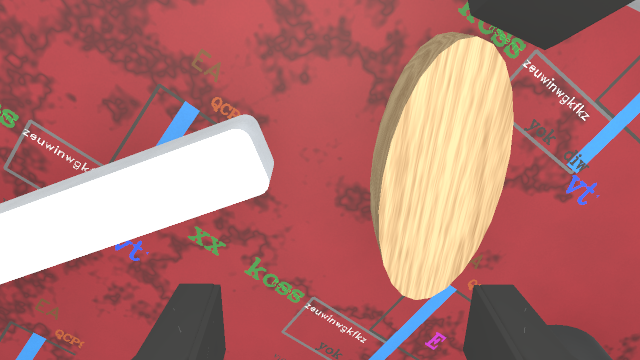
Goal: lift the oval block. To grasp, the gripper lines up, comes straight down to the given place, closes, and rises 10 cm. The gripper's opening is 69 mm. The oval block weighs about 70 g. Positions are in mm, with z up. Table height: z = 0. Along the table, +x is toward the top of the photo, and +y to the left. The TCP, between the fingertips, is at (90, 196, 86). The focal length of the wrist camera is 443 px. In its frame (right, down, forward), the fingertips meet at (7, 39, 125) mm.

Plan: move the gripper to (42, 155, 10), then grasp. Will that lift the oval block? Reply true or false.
false

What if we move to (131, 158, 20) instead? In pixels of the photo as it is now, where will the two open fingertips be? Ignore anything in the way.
(346, 118) and (523, 120)

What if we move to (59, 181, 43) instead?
(288, 310) and (460, 311)

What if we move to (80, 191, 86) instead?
(242, 345) and (479, 346)

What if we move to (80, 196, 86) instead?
(226, 346) and (463, 346)

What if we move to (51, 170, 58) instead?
(316, 353) and (500, 353)

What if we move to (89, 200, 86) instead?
(207, 320) and (451, 320)

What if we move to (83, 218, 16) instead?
(203, 225) and (363, 226)
